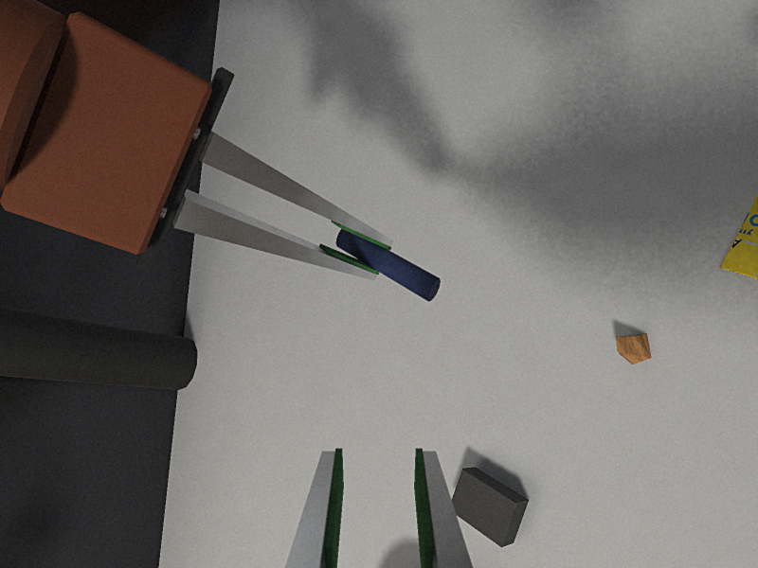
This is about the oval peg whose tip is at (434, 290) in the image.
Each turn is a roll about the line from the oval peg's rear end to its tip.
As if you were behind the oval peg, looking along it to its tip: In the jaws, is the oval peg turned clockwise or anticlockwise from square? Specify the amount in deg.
7 degrees clockwise
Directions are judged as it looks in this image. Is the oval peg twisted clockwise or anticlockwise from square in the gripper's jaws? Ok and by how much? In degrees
7 degrees anticlockwise
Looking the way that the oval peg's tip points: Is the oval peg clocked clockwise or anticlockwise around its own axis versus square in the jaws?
clockwise
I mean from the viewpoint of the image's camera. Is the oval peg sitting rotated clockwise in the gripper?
no
